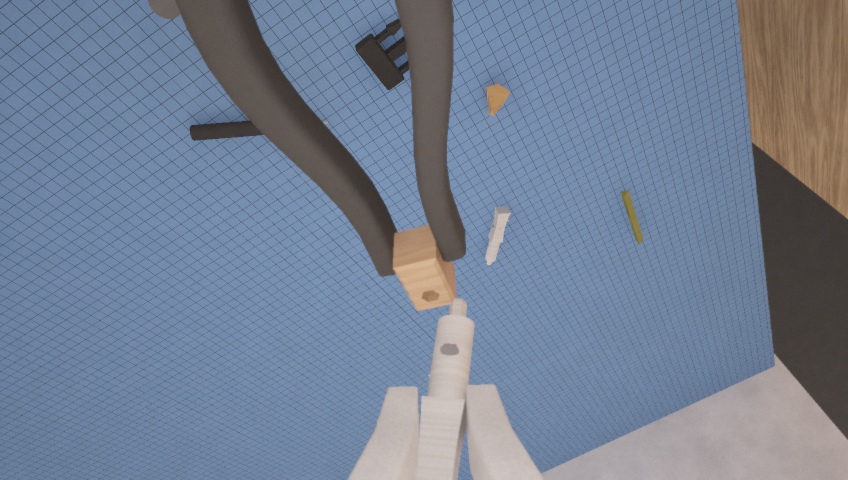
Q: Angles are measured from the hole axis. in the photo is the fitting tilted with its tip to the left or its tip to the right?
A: right
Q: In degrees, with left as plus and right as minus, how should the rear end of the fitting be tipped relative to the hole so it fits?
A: -9°
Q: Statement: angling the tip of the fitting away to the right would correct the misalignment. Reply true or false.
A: false
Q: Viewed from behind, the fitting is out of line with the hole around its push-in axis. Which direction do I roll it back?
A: Counterclockwise
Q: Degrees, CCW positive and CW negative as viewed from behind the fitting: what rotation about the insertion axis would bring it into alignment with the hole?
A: 10°
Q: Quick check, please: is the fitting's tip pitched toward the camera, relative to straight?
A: Yes
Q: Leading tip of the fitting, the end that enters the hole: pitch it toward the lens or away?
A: Away
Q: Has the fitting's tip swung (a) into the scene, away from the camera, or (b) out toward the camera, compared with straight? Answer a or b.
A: b
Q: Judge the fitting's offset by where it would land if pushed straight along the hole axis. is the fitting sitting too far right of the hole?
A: yes
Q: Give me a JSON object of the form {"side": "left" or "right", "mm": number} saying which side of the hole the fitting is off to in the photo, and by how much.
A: {"side": "right", "mm": 8.7}
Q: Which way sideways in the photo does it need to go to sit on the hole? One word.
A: left
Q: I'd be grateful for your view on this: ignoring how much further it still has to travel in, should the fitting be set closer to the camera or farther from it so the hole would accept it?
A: farther
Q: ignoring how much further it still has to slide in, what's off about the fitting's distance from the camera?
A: it's too close
